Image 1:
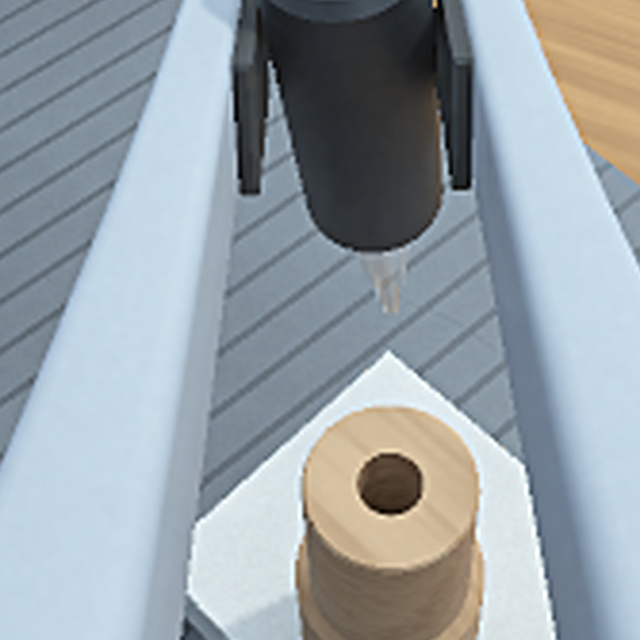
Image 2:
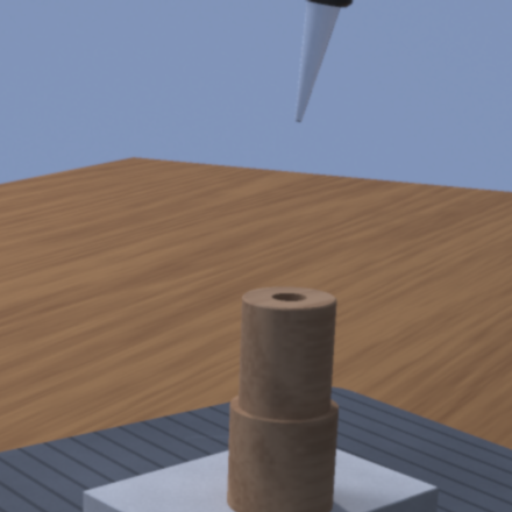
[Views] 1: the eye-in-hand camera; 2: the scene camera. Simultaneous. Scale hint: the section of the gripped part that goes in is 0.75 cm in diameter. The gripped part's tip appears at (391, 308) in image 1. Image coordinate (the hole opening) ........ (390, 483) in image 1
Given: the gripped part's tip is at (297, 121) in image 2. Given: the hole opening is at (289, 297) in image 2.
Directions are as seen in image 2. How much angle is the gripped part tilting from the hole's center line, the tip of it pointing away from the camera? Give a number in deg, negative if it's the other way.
4

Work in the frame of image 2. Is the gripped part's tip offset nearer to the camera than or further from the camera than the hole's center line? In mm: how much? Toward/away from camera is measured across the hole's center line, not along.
0.0 mm

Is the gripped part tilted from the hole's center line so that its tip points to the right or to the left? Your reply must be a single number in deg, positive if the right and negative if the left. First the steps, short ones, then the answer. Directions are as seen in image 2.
Tip at (297, 121)
20 mm back along its center line: (317, 30)
If it were straight, that would be at (302, 28)
The difference has a component of 15.7 px to the right
At about 4.59 px/mm, that's 15.7 / 4.59 = 3.4 mm
Its upper end leans asin(3.4 / 20) = 10° that way, so its tip points to the left
So: -10

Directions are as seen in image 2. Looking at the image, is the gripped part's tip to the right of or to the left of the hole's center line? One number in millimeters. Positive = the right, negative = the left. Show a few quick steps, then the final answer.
Tip at (297, 121), hole at (289, 297)
Gap along the axis ≈ 40.7 mm
Pushed straight in, it lands at (289, 297)
Its miss has a component of 0.4 px to the right
Scale that way ≈ 4.27 px/mm
Offset = 0.4 / 4.27 = 0.1 mm
So: 0.1

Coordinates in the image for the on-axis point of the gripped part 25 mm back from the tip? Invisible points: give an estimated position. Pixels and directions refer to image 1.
(375, 199)

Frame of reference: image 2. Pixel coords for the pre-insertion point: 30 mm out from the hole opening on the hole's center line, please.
(295, 169)

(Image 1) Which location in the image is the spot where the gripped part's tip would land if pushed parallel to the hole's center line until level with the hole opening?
(390, 484)

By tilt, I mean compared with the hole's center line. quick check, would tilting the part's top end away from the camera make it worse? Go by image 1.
no

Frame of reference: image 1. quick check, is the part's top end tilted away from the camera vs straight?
no
